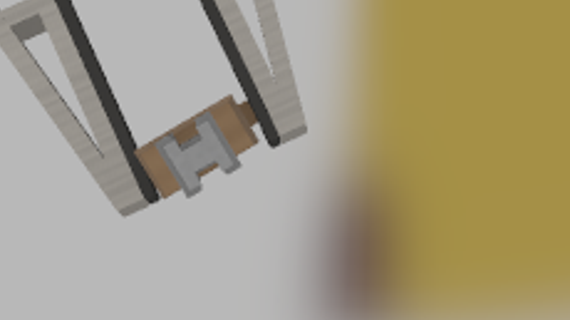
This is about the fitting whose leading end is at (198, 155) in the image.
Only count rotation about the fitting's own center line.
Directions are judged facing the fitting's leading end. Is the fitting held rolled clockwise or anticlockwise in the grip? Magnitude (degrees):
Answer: 6° anticlockwise
